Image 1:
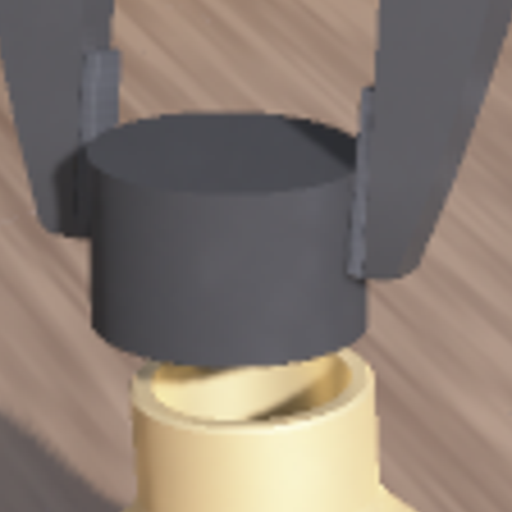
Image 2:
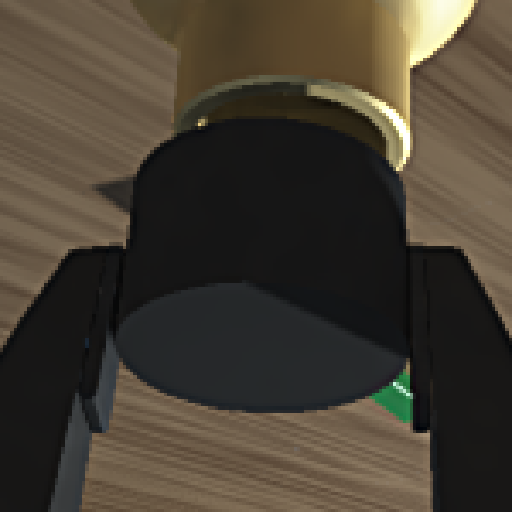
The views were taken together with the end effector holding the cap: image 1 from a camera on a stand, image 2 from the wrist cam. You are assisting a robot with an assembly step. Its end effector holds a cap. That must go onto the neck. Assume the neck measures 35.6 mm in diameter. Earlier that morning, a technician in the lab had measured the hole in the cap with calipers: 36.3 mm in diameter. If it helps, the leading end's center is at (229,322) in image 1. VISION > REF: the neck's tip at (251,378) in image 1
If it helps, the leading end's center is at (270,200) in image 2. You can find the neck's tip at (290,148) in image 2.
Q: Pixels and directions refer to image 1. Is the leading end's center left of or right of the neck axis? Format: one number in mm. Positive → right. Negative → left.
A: -3
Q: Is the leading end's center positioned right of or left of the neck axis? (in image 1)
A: Left
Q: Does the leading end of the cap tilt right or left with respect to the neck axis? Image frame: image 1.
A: Left
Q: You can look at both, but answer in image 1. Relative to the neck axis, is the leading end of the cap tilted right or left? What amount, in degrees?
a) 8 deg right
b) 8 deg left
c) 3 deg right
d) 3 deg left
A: d
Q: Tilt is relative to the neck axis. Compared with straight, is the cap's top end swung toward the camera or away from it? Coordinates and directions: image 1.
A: The top end is swung away from the camera.
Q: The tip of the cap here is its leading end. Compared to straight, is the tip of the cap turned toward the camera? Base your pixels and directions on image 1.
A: Yes
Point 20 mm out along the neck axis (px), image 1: (243,250)
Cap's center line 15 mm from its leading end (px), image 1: (228,222)
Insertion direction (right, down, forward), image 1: [0.00, 0.85, 0.53]
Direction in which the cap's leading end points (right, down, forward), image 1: [-0.04, 0.89, 0.46]
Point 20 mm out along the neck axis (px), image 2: (284,269)
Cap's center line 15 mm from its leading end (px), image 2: (266,289)
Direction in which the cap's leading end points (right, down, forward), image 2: [0.00, -0.88, 0.48]
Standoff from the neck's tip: 9 mm
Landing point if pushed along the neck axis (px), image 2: (273,150)
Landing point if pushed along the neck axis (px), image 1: (233,377)
